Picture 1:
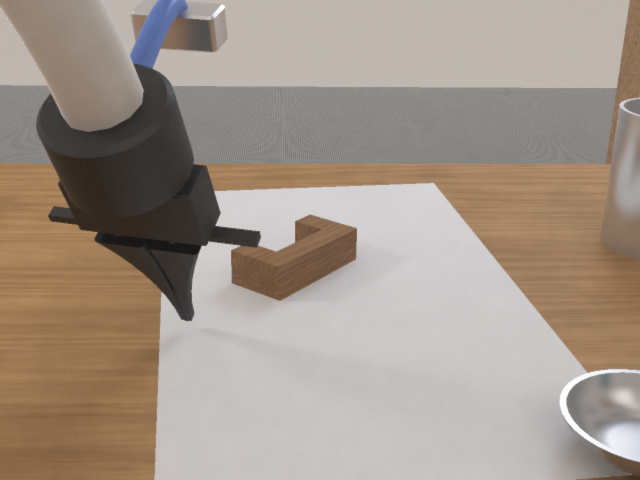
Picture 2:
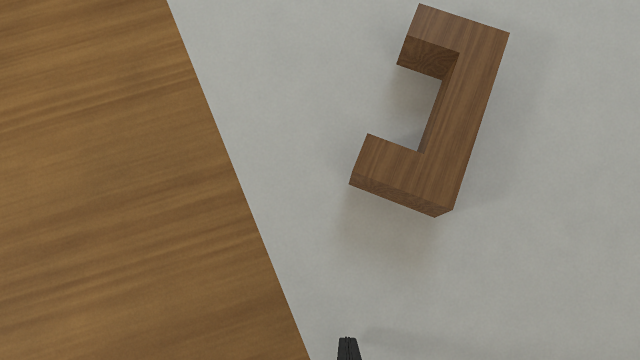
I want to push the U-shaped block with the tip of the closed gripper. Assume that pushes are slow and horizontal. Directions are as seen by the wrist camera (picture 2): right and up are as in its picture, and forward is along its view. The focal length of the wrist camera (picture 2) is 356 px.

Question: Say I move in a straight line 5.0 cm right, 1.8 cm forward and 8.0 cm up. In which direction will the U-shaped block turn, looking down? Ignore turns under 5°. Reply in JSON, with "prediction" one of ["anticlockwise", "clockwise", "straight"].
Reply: {"prediction": "anticlockwise"}
